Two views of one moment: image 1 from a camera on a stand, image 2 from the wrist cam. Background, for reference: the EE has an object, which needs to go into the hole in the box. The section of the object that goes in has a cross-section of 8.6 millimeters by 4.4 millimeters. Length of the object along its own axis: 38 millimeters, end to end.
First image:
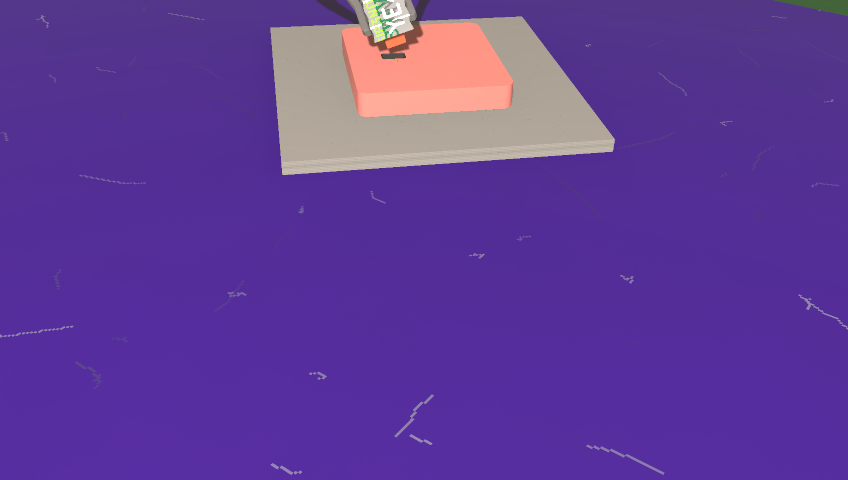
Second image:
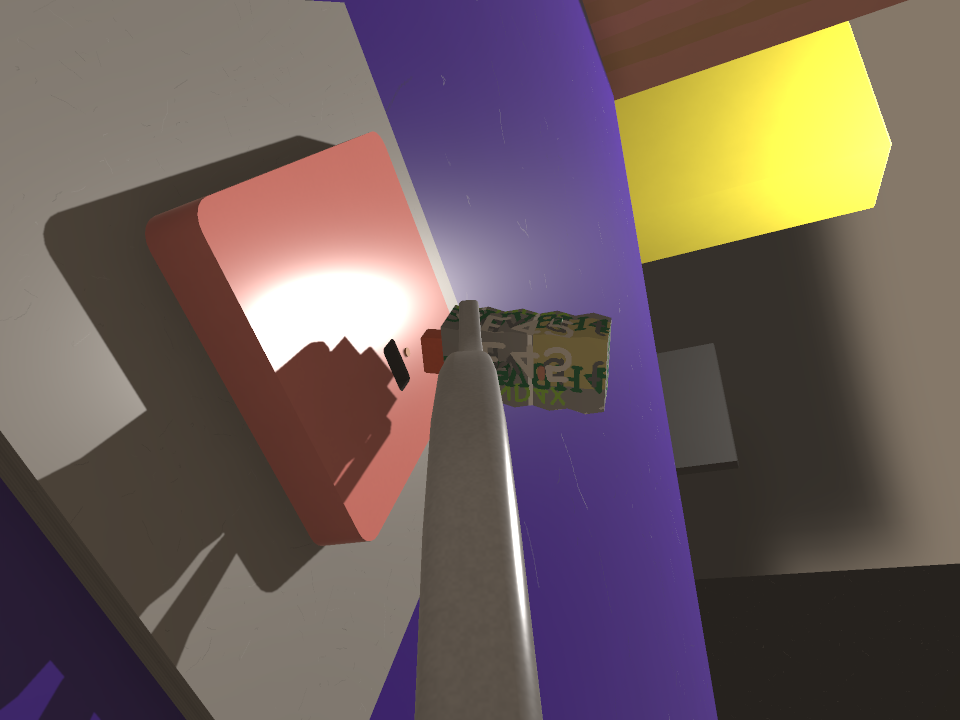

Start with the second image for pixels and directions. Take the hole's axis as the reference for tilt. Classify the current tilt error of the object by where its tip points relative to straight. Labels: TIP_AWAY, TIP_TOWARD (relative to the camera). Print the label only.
TIP_TOWARD

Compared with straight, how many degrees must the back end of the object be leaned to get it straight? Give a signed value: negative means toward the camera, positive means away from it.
-6.0°

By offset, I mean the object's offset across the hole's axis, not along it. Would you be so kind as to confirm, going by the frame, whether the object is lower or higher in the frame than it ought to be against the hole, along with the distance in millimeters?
Higher, 1.7 mm

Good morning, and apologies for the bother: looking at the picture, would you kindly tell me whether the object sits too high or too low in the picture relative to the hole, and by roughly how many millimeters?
Too high, by 1.7 mm

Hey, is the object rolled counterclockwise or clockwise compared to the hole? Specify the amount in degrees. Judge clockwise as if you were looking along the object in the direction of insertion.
1.8 degrees counterclockwise

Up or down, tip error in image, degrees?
Up 15.9°

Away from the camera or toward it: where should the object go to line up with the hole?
Toward it

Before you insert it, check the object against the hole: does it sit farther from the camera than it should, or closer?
Farther

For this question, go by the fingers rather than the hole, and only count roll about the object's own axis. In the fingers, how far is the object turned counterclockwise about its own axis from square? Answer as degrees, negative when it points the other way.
1.7

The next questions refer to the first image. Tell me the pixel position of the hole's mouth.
(393, 55)

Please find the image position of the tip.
(396, 43)

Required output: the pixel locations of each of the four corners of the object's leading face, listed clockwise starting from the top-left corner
(386, 45), (404, 38), (406, 42), (387, 48)

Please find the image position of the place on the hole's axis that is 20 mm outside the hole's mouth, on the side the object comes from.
(393, 10)

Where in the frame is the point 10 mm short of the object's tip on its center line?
(389, 22)

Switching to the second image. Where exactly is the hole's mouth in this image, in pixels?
(397, 364)

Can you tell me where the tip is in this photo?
(425, 350)

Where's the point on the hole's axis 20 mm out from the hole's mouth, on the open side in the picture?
(482, 346)

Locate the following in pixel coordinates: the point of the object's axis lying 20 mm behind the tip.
(517, 357)

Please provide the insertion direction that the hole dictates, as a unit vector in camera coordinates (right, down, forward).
[-0.91, 0.19, 0.36]

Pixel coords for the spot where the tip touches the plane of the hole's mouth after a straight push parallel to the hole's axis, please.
(399, 356)

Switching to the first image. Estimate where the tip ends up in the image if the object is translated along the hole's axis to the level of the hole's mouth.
(396, 57)
